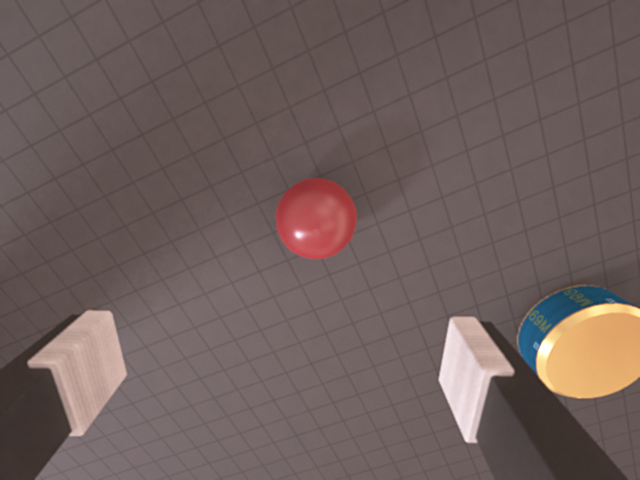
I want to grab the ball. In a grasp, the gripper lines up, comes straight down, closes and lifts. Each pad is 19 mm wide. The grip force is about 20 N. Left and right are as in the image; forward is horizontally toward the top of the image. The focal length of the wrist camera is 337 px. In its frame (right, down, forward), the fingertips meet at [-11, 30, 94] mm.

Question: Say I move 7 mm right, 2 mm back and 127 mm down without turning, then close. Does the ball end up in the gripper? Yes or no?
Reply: Yes
